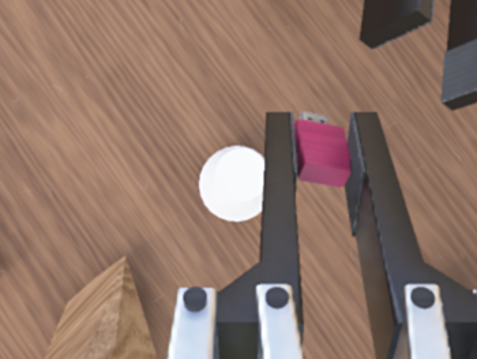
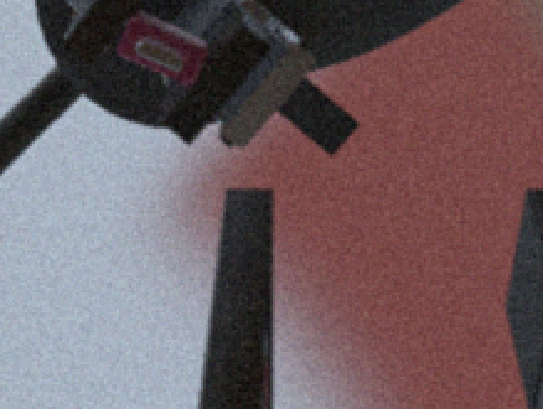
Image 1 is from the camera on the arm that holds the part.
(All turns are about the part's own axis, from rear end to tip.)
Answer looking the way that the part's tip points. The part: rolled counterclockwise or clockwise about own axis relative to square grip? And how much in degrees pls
16 degrees clockwise
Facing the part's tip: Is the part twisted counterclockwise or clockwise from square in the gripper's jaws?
counterclockwise
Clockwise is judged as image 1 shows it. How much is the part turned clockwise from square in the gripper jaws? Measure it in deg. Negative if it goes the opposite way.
16
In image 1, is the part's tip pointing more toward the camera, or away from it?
away
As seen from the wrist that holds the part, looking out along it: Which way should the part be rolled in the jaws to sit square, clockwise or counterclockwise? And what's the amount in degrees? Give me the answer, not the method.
16 degrees counterclockwise
